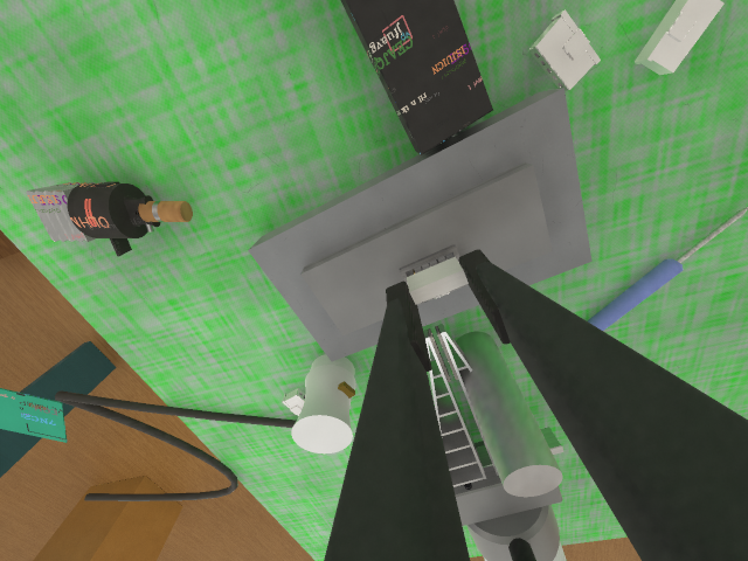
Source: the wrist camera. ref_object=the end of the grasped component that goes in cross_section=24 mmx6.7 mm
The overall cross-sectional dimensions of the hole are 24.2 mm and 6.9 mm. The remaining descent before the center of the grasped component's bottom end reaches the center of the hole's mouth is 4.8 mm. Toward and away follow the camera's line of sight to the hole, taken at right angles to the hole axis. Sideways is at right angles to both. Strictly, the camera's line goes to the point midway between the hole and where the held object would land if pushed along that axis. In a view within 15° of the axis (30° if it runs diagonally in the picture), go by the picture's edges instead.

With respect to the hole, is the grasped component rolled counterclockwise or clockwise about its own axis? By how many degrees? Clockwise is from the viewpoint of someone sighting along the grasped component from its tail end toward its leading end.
0°
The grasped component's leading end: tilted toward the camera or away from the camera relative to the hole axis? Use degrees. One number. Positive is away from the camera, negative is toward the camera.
0
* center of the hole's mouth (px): (431, 268)
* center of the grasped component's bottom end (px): (432, 272)
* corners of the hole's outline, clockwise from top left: (405, 272), (452, 251), (457, 263), (410, 283)
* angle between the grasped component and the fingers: 0°
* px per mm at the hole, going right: 2.1
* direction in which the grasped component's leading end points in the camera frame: [0.00, -0.47, 0.88]
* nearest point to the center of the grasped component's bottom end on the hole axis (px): (432, 272)
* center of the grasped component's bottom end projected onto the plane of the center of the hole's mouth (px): (431, 268)
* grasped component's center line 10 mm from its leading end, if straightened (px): (436, 283)
